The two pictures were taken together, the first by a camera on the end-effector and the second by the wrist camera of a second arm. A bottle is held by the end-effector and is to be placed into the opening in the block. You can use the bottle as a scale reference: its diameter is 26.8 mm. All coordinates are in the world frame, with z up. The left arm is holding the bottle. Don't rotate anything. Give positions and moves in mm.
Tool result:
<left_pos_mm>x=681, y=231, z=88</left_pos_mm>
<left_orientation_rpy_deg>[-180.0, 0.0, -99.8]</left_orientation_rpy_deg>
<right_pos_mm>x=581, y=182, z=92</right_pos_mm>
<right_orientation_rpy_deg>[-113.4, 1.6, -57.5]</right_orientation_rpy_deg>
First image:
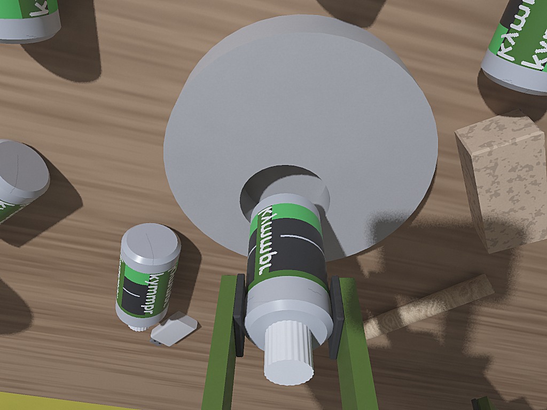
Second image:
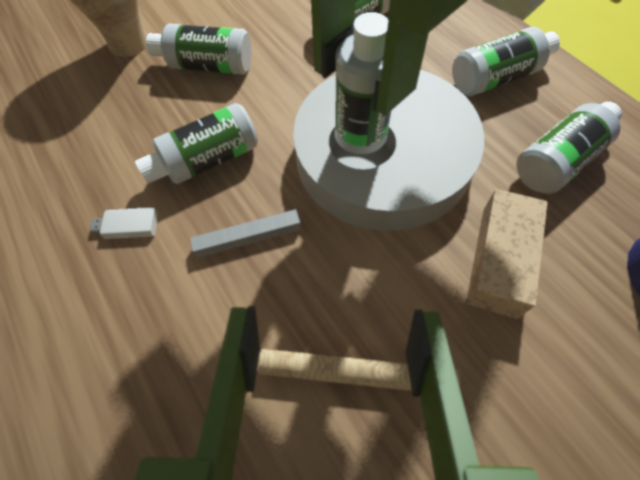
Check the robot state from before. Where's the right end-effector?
x=581, y=182, z=92
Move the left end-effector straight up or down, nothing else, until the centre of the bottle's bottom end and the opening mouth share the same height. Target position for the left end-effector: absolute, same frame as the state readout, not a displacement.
x=681, y=231, z=82
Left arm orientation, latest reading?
[-180.0, 0.0, -99.8]
